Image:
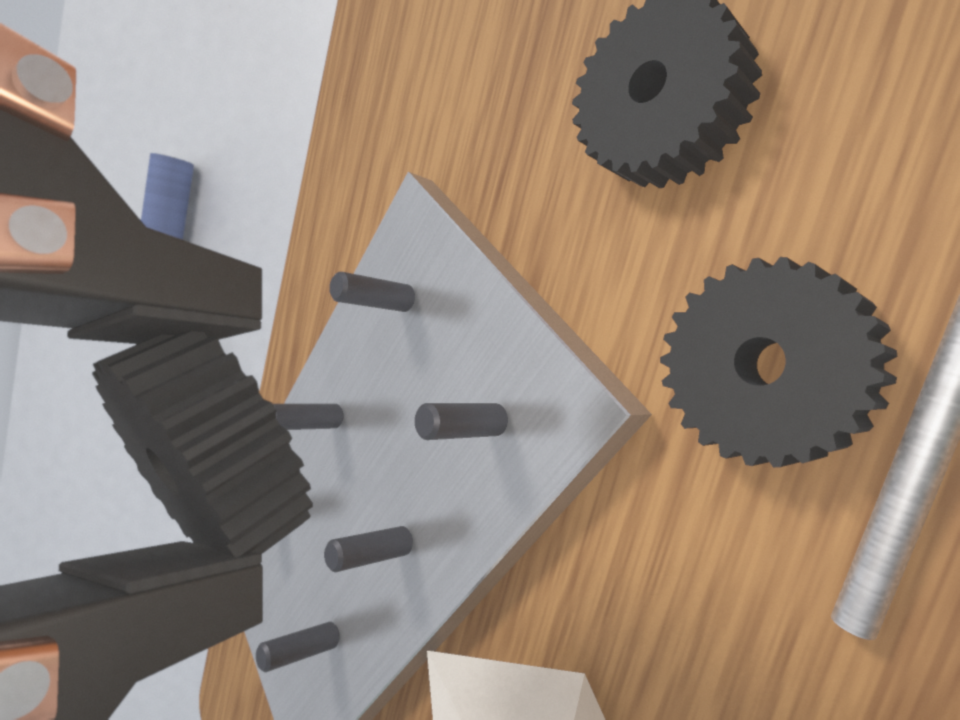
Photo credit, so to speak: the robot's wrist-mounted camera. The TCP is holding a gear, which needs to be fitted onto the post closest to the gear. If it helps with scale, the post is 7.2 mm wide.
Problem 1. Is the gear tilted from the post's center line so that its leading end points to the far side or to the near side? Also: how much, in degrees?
7 degrees to the near side
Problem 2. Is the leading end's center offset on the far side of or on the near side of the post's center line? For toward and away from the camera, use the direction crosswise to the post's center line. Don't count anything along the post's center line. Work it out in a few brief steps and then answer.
Leading end at x=240, y=428, post at x=423, y=421
Gap along the axis ≈ 37.8 mm
Pushed straight on, it lands at x=434, y=422
Its miss has a component of 10.5 px to the near side
Scale that way ≈ 3.54 px/mm
Offset = 10.5 / 3.54 = 3.0 mm
Final answer: near side
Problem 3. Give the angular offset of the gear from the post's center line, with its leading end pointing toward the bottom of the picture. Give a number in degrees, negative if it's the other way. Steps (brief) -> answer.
Leading end at x=240, y=428
10 mm back along its center line: x=172, y=467
If it were straight, that would be at x=165, y=430
The difference has a component of 37.6 px toward the bottom of the picture
At about 7.7 px/mm, that's 37.6 / 7.7 = 4.9 mm
Its rear end leans asin(4.9 / 10) = 29° that way, so its leading end points toward the top of the picture
Final answer: -29
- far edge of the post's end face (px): x=414, y=421
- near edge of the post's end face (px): x=433, y=421
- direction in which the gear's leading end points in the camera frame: [0.65, -0.45, 0.62]
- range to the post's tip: 11.5 cm
